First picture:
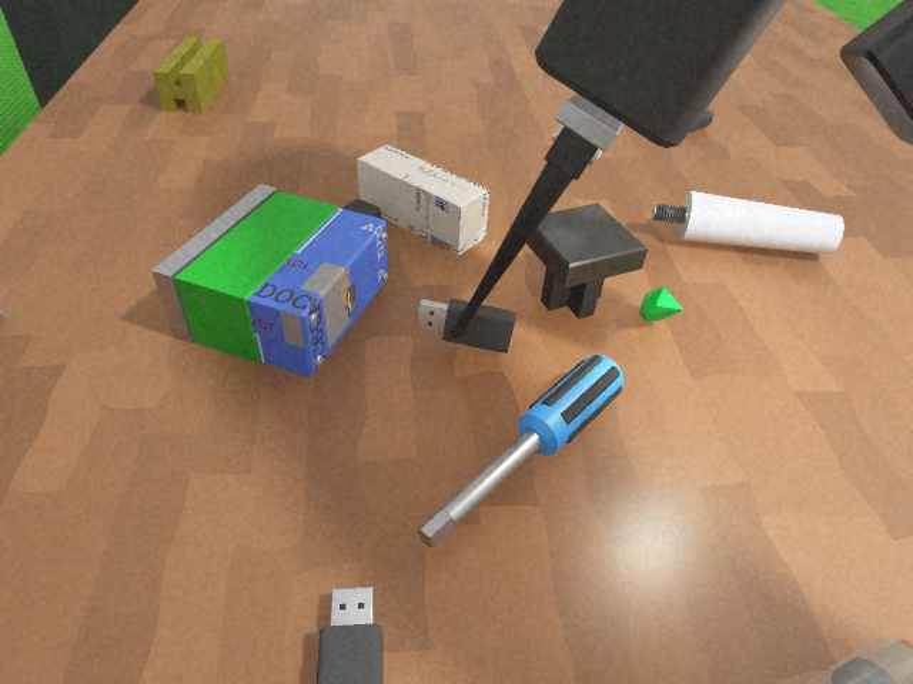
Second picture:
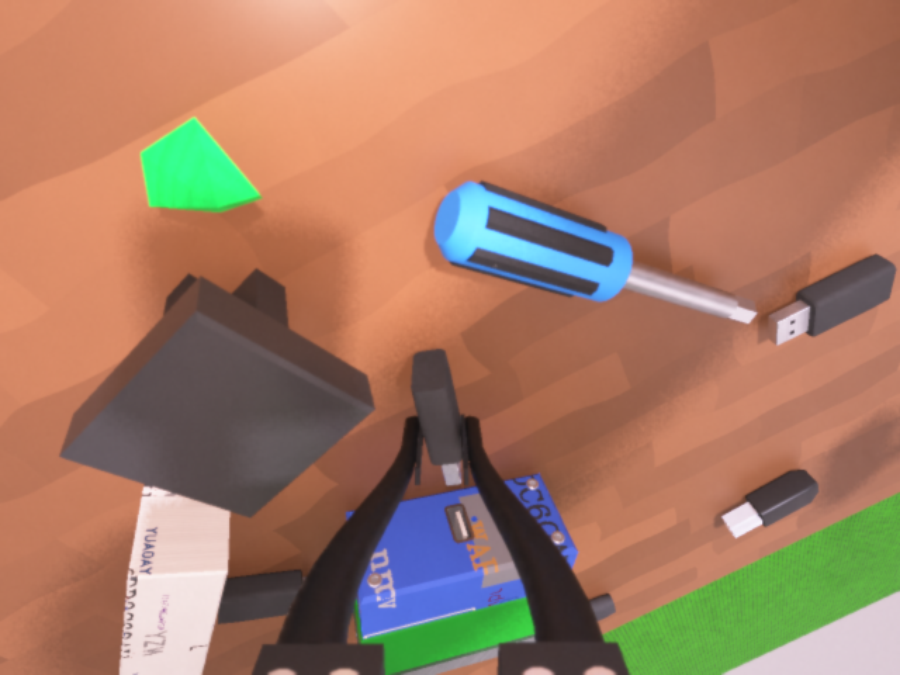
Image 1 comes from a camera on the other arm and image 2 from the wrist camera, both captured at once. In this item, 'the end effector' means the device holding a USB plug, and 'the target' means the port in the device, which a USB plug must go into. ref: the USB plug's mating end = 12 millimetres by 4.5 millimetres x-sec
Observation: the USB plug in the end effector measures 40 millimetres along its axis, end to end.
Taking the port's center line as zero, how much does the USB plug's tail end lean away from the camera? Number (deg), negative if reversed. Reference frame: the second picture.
1
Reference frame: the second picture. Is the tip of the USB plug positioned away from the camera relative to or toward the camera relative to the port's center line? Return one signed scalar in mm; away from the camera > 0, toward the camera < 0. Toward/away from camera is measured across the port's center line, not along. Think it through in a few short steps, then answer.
The second picture: tip at (453, 469), port at (459, 522)
The first picture: tip at (418, 313), port at (351, 300)
Let g be the gap along the axis, d the offset away from the second picture's camera, and s the offset to the right in the second picture
s ≈ -3.7 mm
In the second picture it looks 15.1 mm out along the axis: 0.55 g + 0.83 d + 0.01 s = 15.1
In the first picture it looks 28.4 mm out along the axis: 0.92 g + 0.15 d - 0.37 s = 28.4
Solving: g = 29.6 mm, d = -1.4 mm
Final answer: -1.4
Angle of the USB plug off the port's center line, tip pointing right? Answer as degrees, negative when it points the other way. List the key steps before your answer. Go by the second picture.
Tip at (453, 469)
30 mm back along its center line: (435, 398)
If it were straight, that would be at (460, 399)
The difference has a component of 24.8 px left
At about 3.65 px/mm, that's 24.8 / 3.65 = 6.8 mm
Its tail end leans asin(6.8 / 30) = 13° that way, so its tip points right
Final answer: 13
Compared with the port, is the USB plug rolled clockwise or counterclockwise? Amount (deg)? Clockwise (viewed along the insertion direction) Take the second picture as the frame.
Clockwise, 15°
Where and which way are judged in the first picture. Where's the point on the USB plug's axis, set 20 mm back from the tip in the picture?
(464, 323)
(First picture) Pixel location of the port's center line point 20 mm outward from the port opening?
(393, 312)
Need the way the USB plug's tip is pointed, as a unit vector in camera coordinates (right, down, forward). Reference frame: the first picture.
[-0.98, -0.21, 0.02]
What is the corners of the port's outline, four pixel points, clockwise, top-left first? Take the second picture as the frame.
(446, 508), (461, 505), (472, 537), (457, 540)
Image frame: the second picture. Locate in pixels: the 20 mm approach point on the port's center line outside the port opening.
(463, 486)
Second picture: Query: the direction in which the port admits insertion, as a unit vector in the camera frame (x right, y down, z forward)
[-0.06, 0.78, 0.62]
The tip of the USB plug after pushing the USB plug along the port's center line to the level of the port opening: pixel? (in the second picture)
(448, 525)
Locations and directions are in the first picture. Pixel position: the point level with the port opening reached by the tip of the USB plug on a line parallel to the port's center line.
(355, 295)
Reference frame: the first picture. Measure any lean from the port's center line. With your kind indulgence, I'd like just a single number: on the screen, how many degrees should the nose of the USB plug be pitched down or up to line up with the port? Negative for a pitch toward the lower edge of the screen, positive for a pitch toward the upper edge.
+4°
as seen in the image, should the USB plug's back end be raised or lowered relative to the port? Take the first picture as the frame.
it should be lowered.
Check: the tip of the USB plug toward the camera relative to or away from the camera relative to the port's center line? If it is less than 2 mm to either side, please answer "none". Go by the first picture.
Away
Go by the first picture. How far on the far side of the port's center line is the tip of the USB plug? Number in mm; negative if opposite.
2.9
